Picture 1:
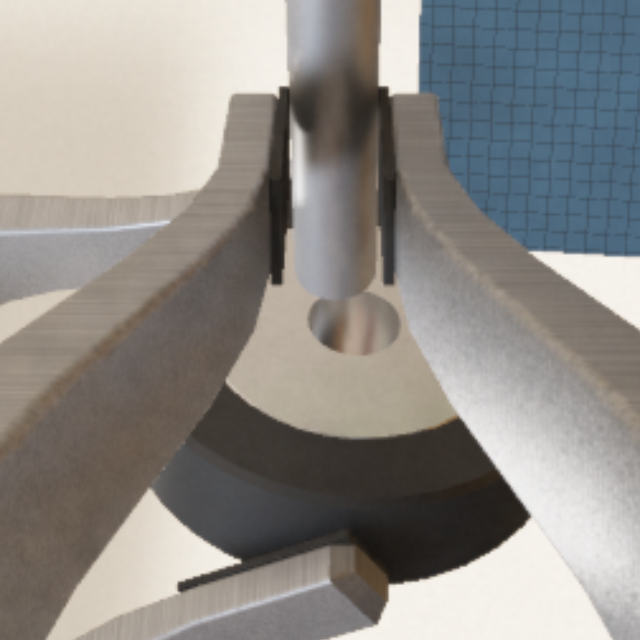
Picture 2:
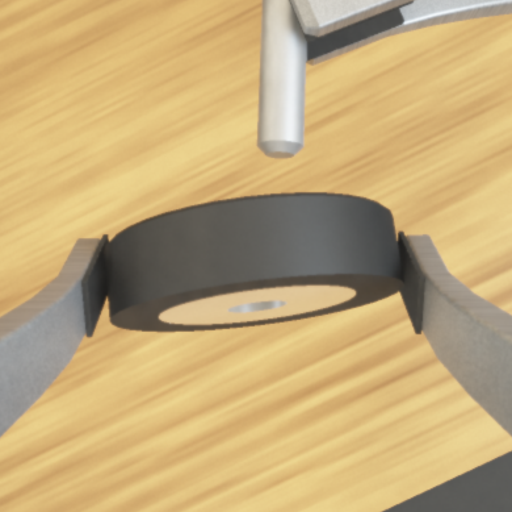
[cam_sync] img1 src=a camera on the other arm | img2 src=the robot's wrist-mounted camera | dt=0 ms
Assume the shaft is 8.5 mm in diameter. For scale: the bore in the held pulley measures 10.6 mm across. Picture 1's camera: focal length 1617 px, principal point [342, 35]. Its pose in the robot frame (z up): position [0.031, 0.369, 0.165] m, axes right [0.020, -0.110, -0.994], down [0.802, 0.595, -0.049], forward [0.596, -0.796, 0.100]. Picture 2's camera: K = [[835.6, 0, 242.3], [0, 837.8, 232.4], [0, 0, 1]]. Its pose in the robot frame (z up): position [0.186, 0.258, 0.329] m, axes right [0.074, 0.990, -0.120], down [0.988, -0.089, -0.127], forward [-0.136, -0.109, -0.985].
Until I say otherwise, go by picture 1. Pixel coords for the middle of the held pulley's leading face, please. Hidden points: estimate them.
[354, 321]

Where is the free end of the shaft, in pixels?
[335, 277]

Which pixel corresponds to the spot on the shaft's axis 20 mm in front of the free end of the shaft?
[336, 388]

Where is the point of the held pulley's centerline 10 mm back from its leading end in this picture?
[346, 384]

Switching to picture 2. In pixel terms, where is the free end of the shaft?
[279, 155]

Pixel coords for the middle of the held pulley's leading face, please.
[248, 235]

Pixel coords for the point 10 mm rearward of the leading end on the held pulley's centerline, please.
[255, 289]

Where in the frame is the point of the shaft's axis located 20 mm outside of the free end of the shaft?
[276, 265]

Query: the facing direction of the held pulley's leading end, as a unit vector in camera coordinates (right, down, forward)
[-0.12, -0.96, 0.24]

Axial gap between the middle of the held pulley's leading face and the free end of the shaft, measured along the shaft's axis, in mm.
14.4 mm

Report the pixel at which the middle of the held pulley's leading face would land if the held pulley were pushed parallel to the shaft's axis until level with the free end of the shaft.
[251, 156]

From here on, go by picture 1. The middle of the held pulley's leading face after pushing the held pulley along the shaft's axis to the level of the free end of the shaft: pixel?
[354, 239]

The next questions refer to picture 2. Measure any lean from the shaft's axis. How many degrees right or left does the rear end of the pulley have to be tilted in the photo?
9° left.

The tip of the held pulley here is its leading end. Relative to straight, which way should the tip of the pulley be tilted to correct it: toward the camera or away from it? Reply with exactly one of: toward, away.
toward

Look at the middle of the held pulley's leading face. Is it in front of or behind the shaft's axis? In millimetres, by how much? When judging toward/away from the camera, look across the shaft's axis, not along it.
2.0 mm behind

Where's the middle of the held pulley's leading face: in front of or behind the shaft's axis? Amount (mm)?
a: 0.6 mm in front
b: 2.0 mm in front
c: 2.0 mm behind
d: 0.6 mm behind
c
